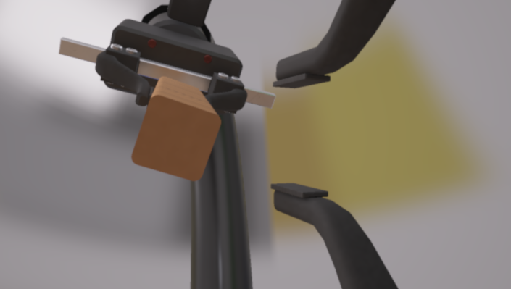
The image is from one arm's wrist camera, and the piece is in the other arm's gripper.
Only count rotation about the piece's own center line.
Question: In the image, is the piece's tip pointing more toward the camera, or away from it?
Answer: toward
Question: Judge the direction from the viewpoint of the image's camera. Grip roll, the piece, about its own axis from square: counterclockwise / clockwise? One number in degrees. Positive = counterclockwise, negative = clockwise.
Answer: -5
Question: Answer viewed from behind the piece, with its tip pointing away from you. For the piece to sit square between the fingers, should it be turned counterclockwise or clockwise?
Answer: clockwise
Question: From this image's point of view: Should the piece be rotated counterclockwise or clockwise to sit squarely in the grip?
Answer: counterclockwise
